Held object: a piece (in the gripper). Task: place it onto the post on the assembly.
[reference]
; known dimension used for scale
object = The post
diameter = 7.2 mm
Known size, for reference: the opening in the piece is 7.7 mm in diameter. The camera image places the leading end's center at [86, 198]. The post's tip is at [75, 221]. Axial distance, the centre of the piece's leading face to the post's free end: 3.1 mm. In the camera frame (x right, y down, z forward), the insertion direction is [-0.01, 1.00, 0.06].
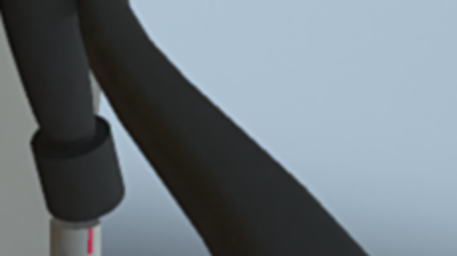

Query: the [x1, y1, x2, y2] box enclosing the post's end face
[49, 213, 100, 229]
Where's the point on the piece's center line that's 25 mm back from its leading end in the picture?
[47, 44]
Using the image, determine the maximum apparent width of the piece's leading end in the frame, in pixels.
81 px
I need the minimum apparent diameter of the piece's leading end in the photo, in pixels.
47 px
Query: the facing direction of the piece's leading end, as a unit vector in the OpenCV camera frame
[0.21, 0.91, 0.36]
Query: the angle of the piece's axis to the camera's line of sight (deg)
56°
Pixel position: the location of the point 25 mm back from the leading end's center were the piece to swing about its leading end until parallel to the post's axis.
[87, 21]
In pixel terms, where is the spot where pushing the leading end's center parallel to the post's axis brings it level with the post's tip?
[85, 220]
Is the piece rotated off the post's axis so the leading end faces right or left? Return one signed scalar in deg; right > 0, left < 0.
12
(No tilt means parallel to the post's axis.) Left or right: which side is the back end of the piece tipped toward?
Left
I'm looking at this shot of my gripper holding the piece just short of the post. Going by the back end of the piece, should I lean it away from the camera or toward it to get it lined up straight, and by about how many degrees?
Away from the camera, 18°
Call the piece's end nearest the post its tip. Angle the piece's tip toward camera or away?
toward
